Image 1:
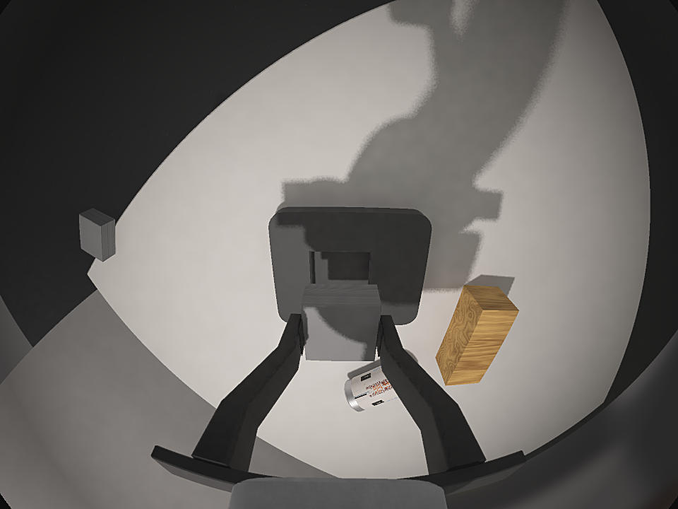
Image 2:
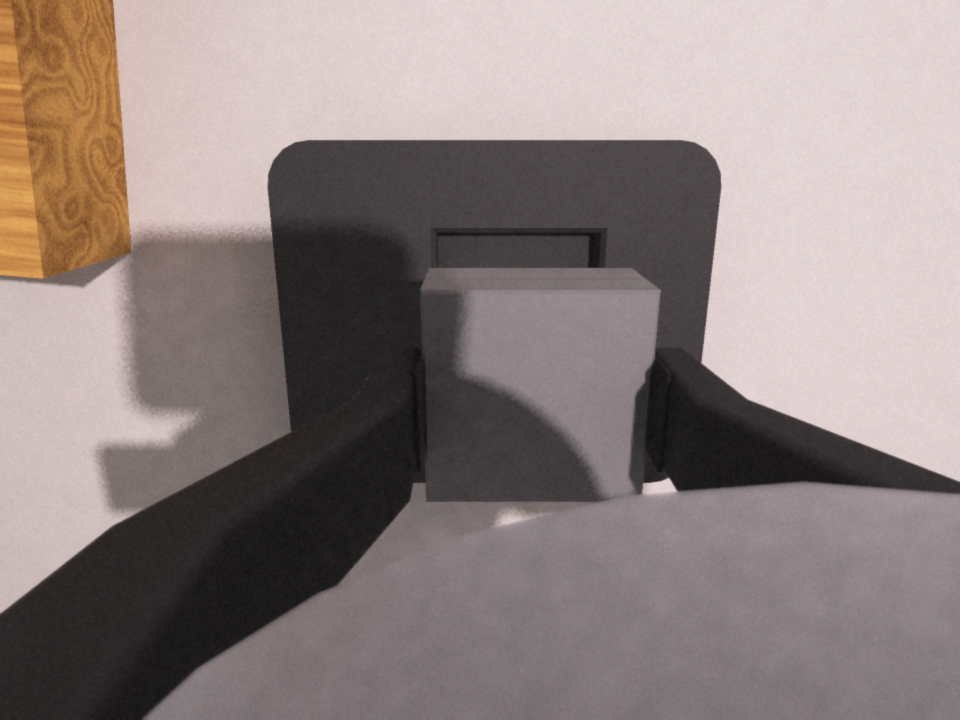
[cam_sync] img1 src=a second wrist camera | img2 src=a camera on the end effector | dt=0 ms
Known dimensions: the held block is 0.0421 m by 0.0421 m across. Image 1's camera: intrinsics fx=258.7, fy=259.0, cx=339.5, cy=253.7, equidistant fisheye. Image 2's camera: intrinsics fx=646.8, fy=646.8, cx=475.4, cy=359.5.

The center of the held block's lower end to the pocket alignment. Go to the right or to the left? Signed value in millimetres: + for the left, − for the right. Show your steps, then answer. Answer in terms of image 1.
Leading end at [340, 312], pocket at [340, 279]
Gap along the axis ≈ 43.4 mm
Pushed straight in, it lands at [341, 278]
Its miss has a component of 0.4 px to the right
Scale that way ≈ 1.29 px/mm
Offset = 0.4 / 1.29 = 0.3 mm
Answer: 0.3
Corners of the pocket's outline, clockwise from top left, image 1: [310, 252], [371, 252], [368, 303], [313, 302]
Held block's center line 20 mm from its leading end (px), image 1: [340, 333]
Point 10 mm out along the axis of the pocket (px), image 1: [340, 285]
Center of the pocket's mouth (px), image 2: [517, 314]
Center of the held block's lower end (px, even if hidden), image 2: [527, 363]
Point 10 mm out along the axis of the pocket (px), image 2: [519, 322]
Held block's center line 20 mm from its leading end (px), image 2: [535, 396]
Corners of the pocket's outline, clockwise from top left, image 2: [435, 232], [602, 232], [592, 389], [438, 389]
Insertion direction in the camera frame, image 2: [0.00, -0.31, 0.95]
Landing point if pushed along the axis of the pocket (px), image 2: [516, 315]
